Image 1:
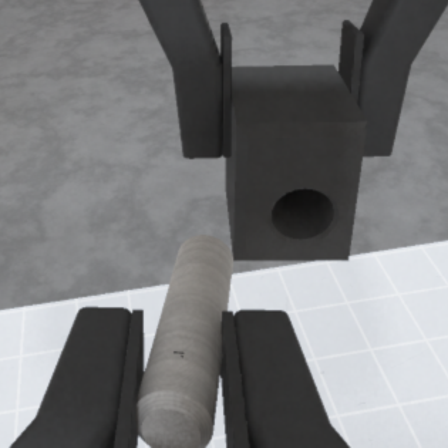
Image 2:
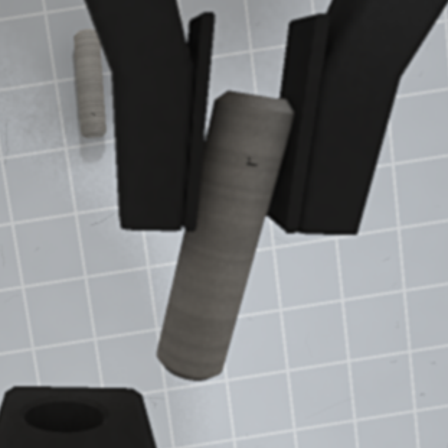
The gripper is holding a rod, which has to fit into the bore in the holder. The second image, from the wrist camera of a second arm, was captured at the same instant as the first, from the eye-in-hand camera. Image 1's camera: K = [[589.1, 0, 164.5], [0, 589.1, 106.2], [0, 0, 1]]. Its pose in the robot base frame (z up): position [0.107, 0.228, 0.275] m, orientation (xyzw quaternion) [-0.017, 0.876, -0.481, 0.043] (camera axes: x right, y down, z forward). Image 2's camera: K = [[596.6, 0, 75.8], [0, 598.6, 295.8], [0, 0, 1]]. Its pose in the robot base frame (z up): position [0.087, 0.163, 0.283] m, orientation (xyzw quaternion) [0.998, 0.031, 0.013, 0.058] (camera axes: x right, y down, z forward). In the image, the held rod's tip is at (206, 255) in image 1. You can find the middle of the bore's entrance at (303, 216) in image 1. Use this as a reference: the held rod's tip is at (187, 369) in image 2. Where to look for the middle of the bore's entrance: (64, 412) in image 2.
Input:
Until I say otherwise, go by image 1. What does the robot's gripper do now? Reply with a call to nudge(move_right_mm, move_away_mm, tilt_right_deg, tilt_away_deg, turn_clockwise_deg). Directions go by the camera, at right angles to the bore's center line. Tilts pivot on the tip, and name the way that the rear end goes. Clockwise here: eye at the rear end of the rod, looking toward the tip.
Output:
nudge(21.6, -1.6, 6, 10, 0)
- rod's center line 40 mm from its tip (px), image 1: (176, 402)
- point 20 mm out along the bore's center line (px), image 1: (322, 283)
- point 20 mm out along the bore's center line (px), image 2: (66, 295)
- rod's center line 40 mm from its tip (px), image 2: (246, 133)
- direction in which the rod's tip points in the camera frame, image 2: [-0.16, 0.92, 0.36]
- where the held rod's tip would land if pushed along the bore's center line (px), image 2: (185, 403)
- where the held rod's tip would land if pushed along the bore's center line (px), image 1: (205, 236)

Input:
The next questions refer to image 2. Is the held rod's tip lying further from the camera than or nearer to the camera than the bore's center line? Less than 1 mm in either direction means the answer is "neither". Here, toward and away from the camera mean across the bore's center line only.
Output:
further

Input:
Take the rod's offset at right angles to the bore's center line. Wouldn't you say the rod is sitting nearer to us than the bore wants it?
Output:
No
